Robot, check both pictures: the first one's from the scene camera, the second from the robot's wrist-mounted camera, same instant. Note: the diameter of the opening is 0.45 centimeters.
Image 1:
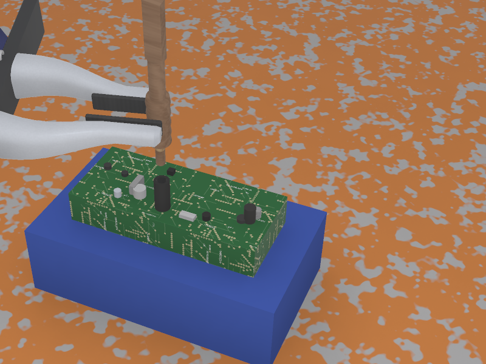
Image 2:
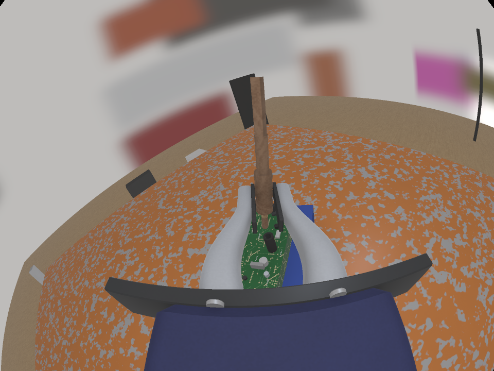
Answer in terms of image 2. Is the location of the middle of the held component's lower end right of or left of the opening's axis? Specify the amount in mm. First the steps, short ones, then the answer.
Bottom at (265, 226), opening at (268, 236)
Gap along the axis ≈ 9.9 mm
Pushed straight in, it lands at (268, 236)
Its miss has a component of 0.1 px right
Scale that way ≈ 1.46 px/mm
Offset = 0.1 / 1.46 = 0.1 mm
Final answer: Right, 0.1 mm
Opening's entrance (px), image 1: (161, 180)
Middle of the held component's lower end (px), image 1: (160, 162)
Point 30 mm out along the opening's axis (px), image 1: (159, 124)
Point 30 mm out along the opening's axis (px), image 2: (257, 204)
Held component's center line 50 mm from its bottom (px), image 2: (262, 154)
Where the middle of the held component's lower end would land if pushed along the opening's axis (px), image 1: (161, 180)
